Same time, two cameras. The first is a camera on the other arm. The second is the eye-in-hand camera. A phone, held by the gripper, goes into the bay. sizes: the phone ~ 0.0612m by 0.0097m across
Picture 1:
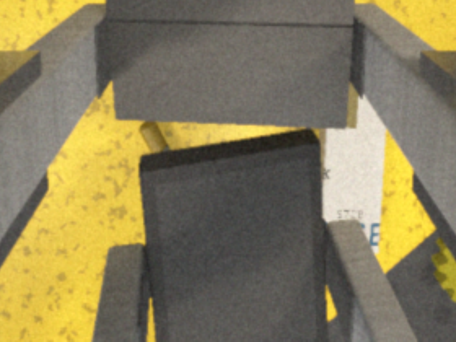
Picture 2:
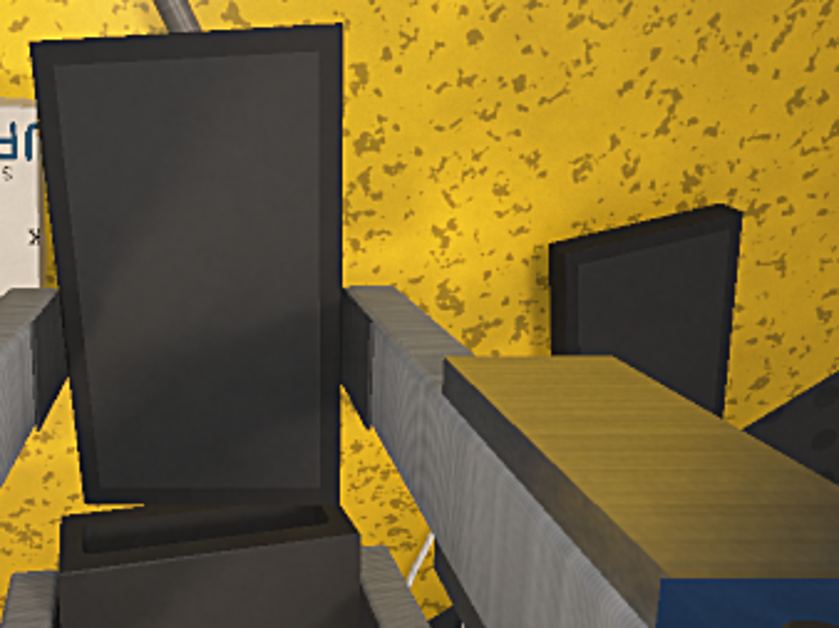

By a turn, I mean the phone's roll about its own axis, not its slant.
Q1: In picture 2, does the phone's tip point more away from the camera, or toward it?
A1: away
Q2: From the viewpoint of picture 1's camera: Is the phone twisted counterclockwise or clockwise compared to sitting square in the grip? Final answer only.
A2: counterclockwise
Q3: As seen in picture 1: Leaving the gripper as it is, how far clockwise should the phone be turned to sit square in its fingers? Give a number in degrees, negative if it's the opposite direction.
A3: 3
